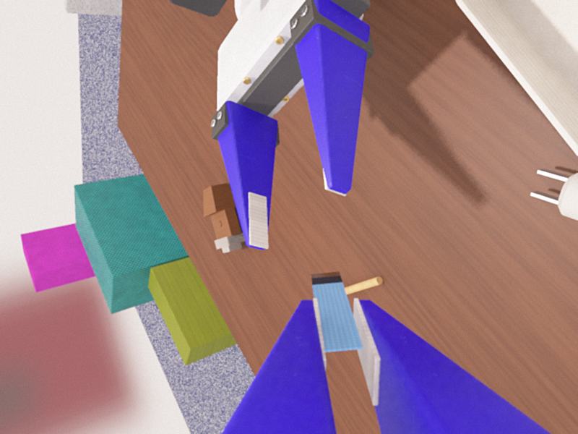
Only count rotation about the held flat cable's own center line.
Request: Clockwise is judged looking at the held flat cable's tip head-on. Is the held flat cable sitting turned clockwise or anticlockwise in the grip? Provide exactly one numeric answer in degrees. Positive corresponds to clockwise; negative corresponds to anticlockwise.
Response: +6
